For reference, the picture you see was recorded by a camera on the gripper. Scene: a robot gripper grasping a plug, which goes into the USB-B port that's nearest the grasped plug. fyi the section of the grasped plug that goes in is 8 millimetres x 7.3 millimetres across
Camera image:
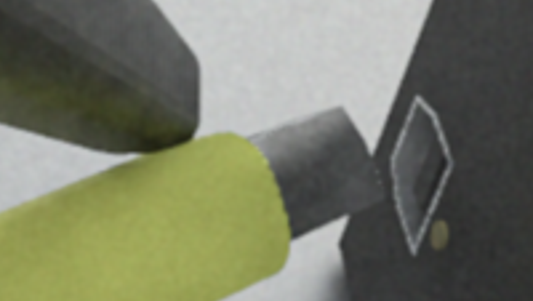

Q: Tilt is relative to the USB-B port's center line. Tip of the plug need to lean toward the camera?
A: Yes
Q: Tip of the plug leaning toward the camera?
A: No
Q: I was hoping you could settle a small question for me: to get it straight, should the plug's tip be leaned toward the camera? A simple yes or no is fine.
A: Yes
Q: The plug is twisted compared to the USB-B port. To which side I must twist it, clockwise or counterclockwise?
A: Counterclockwise
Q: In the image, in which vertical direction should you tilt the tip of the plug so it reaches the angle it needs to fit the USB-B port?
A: Down
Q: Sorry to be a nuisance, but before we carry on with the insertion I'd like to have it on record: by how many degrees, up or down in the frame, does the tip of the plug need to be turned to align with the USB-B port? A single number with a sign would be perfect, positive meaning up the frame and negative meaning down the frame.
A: -19°
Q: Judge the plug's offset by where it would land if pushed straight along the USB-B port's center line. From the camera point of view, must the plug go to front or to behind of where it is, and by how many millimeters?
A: To front, 4.5 mm
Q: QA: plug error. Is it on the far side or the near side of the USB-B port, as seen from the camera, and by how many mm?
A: Far side, 4.5 mm
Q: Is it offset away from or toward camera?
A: Away
